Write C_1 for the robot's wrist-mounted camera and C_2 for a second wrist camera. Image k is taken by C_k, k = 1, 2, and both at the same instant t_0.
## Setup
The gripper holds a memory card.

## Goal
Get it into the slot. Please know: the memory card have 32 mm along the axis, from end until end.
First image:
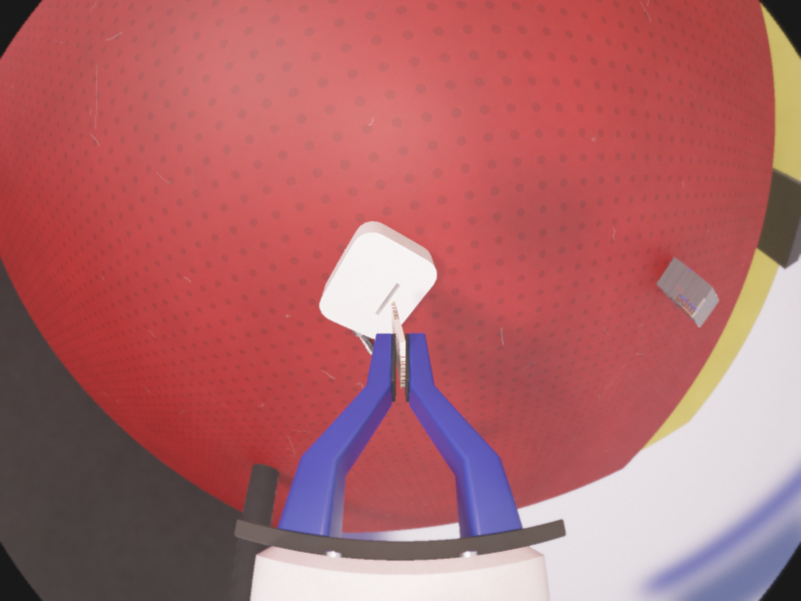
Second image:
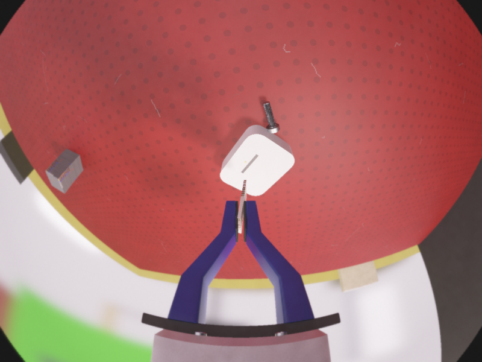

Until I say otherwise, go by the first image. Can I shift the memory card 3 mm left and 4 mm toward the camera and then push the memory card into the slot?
No. That move goes the wrong way. Swing the memory card's tail end 5° left and 6° away from the camera, pivoting on its leading end. Twist it 33° clockwise, as seen from its tail end. Shift the memory card 3 mm left and 4 mm away from the camera. Then push it straight in.

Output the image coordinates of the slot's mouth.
(387, 299)

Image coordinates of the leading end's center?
(393, 324)

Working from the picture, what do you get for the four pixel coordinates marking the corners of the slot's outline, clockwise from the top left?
(396, 282), (400, 284), (378, 315), (374, 313)

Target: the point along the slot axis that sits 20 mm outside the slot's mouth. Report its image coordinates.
(388, 321)

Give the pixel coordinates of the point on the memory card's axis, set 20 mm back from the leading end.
(399, 348)

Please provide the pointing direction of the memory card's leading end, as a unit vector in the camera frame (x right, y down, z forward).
[-0.13, -0.46, 0.88]

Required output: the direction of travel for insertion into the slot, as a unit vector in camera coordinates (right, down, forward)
[-0.05, -0.56, 0.83]

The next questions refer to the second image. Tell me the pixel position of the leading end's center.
(245, 189)

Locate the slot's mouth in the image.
(249, 164)

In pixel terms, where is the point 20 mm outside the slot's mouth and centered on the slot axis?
(249, 179)

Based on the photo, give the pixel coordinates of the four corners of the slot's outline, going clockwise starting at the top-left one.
(256, 154), (258, 155), (243, 173), (240, 172)

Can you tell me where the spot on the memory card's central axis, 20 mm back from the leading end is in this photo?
(241, 211)

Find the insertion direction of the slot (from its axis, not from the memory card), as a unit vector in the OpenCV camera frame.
[0.05, -0.68, 0.73]

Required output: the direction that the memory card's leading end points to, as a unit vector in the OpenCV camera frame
[0.13, -0.75, 0.65]

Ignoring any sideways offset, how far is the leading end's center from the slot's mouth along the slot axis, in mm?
28 mm

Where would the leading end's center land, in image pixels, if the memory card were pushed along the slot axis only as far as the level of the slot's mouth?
(246, 167)

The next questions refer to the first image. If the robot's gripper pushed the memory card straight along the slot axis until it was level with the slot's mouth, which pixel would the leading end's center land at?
(392, 293)
